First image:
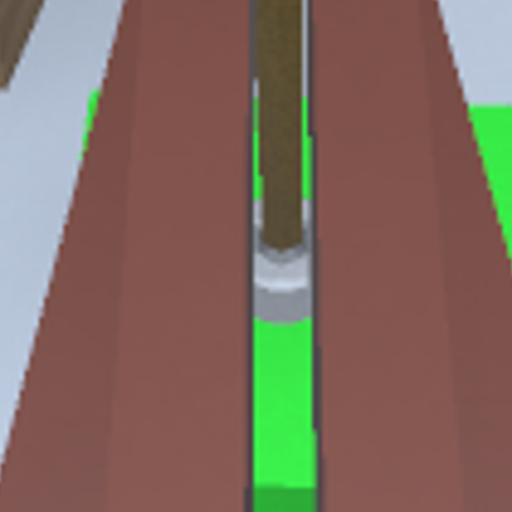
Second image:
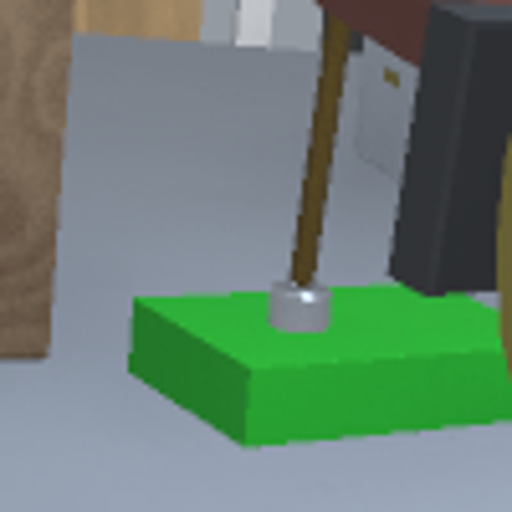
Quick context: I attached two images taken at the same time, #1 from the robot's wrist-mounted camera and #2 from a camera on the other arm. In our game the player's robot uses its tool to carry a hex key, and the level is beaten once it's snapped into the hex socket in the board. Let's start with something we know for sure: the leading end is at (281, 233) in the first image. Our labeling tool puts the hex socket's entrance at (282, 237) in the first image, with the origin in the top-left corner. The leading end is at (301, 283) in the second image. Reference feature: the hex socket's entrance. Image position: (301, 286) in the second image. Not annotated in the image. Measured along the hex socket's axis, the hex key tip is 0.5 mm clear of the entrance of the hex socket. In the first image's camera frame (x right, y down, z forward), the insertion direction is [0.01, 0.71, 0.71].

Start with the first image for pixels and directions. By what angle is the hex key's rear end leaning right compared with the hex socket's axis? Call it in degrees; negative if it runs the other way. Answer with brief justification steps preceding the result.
Leading end at (281, 233)
20 mm back along its center line: (280, 68)
If it were straight, that would be at (280, 44)
The difference has a component of 0.0 px left
At about 17.41 px/mm, that's 0.0 / 17.41 = 0.0 mm
Its rear end leans asin(0.0 / 20) = 0° that way
Answer: 0

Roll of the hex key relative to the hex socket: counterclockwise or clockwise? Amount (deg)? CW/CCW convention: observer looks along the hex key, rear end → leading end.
Hard to tell from this view: probably between 11 degrees clockwise and 18 degrees counterclockwise. A closer look or another angle would help.

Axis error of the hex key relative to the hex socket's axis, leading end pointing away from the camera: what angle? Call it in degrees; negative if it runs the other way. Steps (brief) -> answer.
Leading end at (281, 233)
20 mm back along its center line: (280, 68)
If it were straight, that would be at (280, 44)
The difference has a component of 23.4 px closer to the camera
At about 14.0 px/mm, that's 23.4 / 14.0 = 1.7 mm
Its rear end leans asin(1.7 / 20) = 5° that way, so its leading end points farther from the camera
Answer: 5
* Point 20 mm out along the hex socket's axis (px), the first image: (281, 49)
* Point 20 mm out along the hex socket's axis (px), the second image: (317, 119)
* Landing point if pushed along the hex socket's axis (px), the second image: (301, 286)
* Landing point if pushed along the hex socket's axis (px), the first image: (282, 237)
